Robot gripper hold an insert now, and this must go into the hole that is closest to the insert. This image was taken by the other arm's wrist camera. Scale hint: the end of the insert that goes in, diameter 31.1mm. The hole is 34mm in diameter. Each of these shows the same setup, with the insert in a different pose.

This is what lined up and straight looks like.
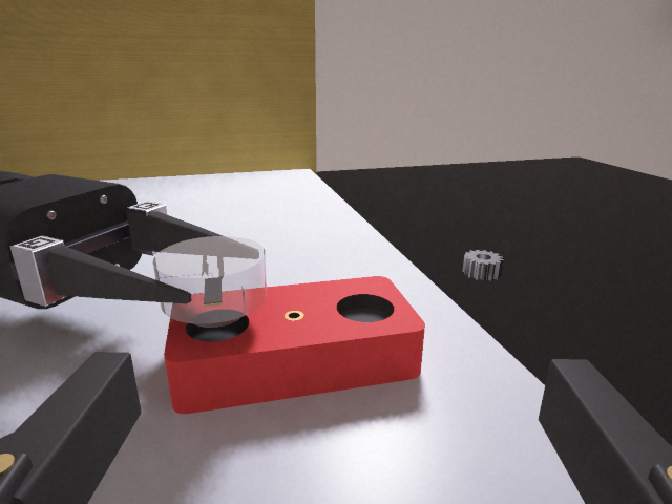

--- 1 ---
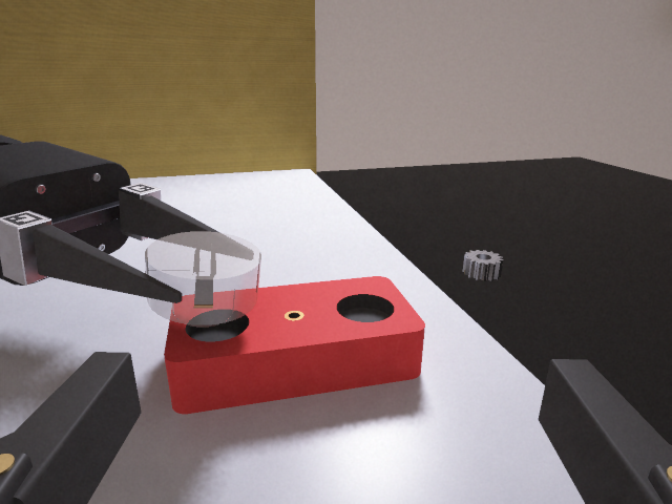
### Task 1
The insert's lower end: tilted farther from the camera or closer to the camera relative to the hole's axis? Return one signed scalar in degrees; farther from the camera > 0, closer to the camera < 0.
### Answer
3.9
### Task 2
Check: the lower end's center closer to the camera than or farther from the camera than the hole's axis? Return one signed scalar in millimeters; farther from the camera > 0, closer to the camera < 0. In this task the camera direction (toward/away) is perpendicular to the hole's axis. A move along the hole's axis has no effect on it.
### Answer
-3.4
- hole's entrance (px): (217, 324)
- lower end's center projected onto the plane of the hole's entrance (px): (205, 329)
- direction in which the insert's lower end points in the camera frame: [-0.14, 0.90, 0.40]
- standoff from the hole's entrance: 11.1 mm

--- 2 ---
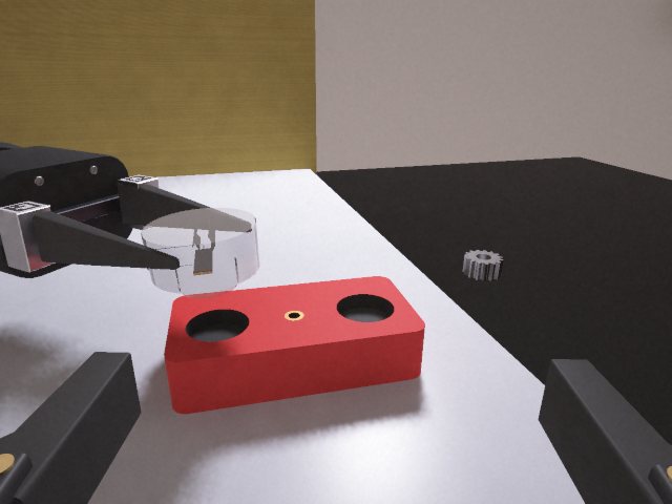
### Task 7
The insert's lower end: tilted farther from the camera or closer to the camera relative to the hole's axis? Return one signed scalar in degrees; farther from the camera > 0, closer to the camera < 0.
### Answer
0.3
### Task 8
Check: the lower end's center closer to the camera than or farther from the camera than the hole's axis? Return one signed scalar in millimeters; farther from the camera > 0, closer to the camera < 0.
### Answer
1.6
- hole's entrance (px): (217, 324)
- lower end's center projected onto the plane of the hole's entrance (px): (213, 323)
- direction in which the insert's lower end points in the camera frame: [0.03, 0.92, 0.39]
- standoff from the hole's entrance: 23.4 mm

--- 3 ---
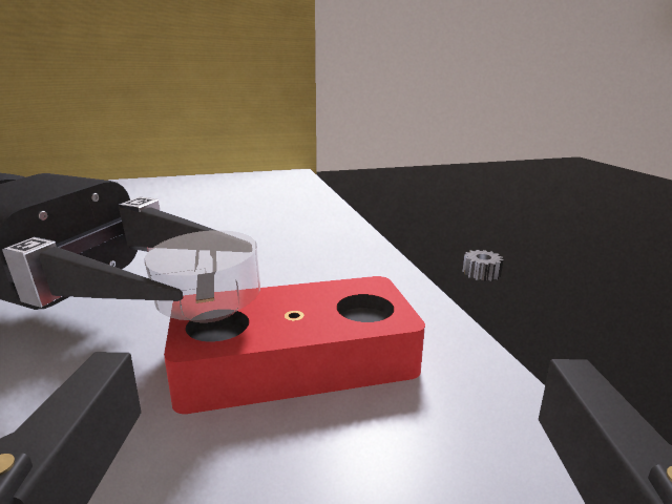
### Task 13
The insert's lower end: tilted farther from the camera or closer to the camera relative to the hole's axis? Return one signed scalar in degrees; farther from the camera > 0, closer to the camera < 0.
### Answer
1.4
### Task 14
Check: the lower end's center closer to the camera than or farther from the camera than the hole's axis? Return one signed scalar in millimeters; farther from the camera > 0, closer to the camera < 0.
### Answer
2.1
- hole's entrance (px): (217, 324)
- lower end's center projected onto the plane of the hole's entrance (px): (213, 323)
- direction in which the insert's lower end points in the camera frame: [0.03, 0.91, 0.41]
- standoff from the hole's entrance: 9.6 mm

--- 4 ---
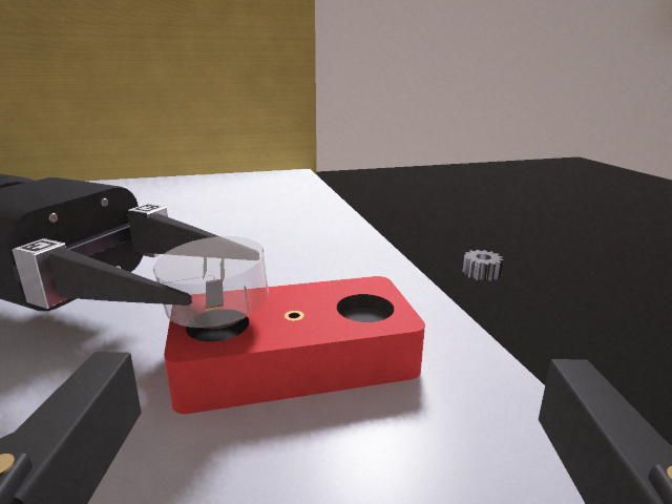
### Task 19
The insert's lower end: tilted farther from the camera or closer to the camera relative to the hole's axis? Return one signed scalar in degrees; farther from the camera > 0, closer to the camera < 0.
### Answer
1.7
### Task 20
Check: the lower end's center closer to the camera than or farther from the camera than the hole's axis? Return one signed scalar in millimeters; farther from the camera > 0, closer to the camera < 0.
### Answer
2.3
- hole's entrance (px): (217, 324)
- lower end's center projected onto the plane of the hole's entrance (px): (221, 321)
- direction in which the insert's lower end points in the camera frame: [0.06, 0.90, 0.43]
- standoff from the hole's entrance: 5.3 mm

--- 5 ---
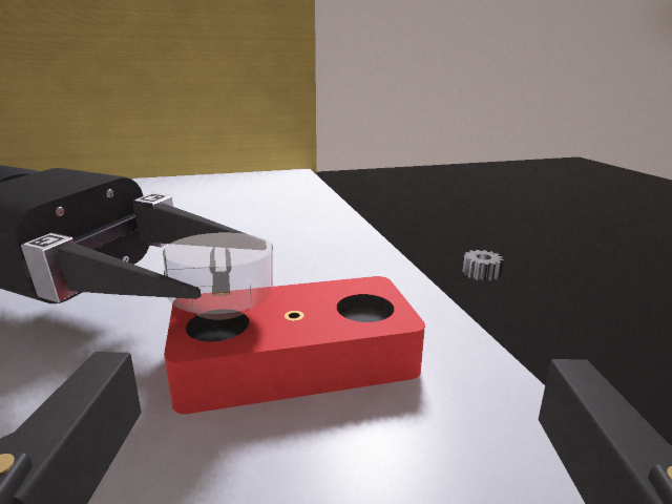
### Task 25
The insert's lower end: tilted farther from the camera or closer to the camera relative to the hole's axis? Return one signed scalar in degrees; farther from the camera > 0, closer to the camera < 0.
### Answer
-2.8
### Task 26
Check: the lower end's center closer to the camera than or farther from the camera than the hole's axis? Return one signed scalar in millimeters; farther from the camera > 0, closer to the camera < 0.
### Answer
2.0
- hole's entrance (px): (217, 324)
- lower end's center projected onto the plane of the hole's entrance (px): (224, 321)
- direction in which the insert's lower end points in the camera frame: [-0.03, 0.94, 0.33]
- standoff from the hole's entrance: 9.1 mm

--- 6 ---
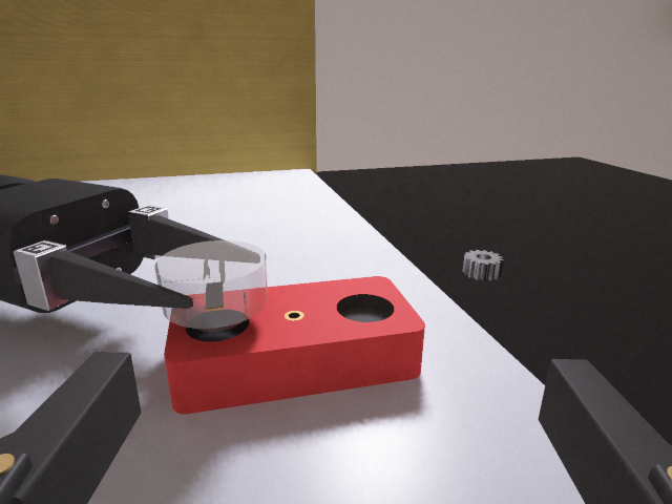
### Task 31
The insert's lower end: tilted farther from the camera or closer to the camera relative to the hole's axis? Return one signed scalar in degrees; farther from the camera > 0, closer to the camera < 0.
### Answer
0.1
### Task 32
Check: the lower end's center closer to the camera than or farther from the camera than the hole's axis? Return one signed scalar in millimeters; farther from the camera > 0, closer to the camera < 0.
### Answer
0.6
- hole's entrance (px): (217, 324)
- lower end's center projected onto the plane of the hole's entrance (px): (218, 323)
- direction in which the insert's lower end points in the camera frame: [0.00, 0.92, 0.38]
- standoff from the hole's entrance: 4.2 mm

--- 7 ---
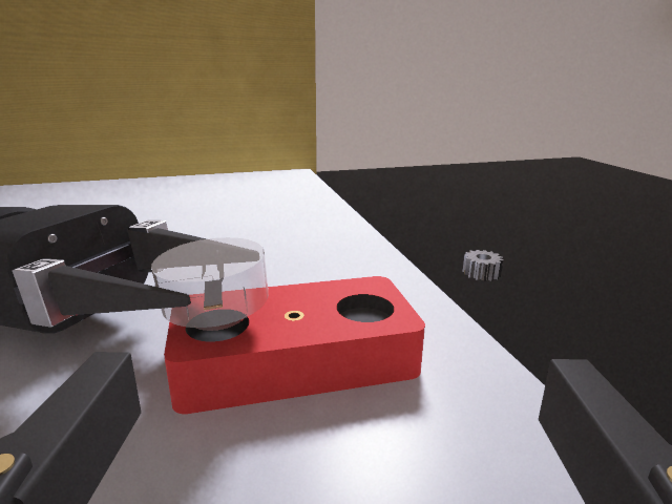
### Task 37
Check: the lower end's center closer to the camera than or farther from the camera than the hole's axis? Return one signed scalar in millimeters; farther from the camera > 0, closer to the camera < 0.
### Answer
-3.3
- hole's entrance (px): (217, 324)
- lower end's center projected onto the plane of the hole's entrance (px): (220, 327)
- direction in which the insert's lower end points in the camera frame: [0.05, 0.92, 0.39]
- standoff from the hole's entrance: 7.2 mm
